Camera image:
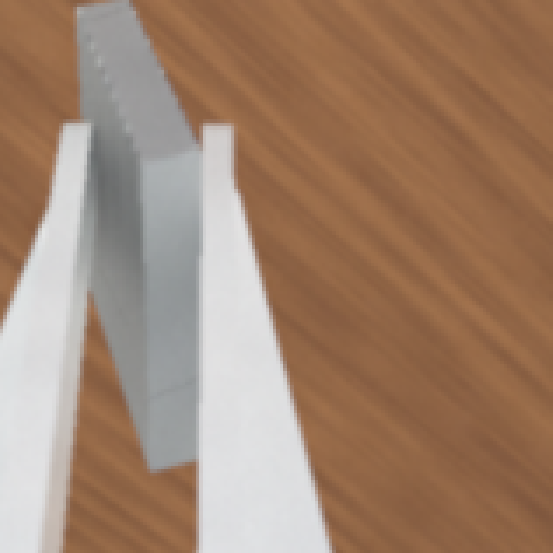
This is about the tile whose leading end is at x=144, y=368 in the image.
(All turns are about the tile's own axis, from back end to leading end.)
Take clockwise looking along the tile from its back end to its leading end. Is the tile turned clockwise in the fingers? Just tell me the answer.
No

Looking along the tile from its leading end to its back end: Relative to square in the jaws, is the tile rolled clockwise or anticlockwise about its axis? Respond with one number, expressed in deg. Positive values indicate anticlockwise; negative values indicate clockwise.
-18.0

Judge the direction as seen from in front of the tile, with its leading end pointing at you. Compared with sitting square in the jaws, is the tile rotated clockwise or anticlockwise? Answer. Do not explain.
Clockwise

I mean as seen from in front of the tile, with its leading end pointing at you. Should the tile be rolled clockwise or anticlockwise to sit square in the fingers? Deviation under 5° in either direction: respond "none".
Anticlockwise
